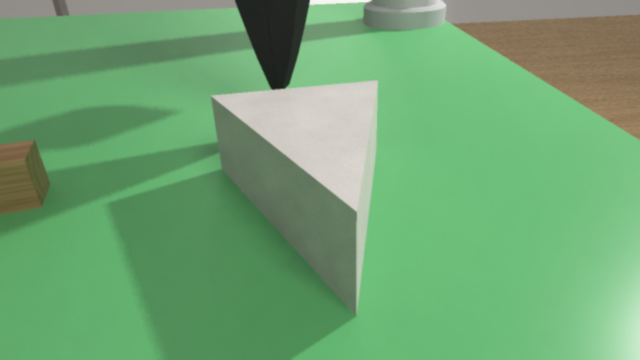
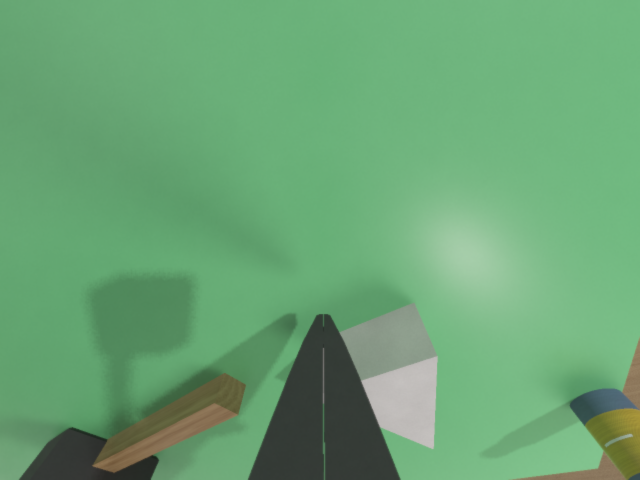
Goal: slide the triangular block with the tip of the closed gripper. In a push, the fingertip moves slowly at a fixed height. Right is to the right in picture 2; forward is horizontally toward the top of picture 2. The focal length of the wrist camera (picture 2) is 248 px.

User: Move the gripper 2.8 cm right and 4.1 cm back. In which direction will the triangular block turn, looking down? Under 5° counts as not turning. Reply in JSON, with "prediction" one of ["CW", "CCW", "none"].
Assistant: {"prediction": "none"}

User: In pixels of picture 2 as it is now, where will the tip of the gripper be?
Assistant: (370, 366)

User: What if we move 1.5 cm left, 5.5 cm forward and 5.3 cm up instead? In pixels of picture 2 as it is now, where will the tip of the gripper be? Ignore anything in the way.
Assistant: (258, 336)

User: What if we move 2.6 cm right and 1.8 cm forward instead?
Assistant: (377, 292)
